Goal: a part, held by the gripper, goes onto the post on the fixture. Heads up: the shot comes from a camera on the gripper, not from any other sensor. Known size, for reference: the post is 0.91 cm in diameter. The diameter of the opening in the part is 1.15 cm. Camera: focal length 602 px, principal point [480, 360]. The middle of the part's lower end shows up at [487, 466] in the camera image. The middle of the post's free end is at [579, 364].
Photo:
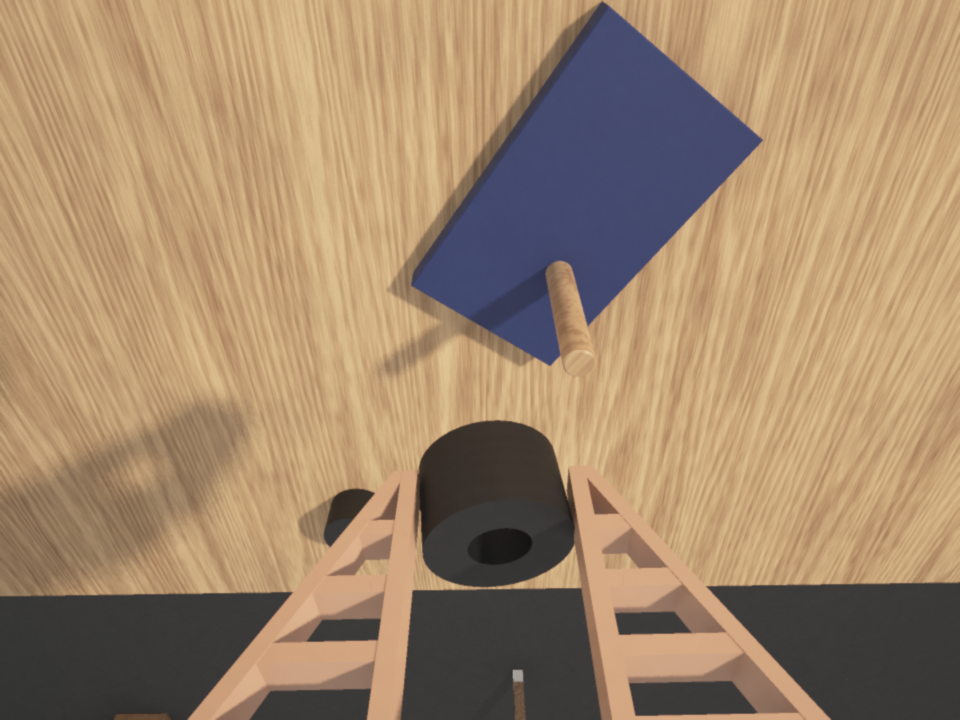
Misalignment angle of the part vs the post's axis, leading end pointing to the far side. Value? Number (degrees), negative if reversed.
-6
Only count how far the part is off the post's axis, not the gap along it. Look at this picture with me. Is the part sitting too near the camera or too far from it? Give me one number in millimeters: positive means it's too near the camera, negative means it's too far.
+12.9 mm
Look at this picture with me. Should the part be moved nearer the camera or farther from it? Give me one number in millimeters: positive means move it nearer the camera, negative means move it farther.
-12.9 mm
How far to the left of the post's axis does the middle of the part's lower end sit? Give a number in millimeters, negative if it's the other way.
23.8
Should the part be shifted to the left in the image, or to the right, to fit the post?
It should be shifted to the right.
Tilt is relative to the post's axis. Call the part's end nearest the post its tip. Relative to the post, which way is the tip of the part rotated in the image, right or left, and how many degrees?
Left, 6 degrees
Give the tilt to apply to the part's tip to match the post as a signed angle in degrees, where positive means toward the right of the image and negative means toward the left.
+6°
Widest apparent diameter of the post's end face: 30 px
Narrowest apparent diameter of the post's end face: 23 px
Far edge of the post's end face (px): [580, 376]
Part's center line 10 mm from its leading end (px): [494, 509]
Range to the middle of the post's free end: 16.4 cm
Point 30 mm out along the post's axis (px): [597, 442]
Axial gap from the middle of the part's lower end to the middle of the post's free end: 46.3 mm
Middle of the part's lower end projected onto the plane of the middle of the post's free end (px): [485, 336]
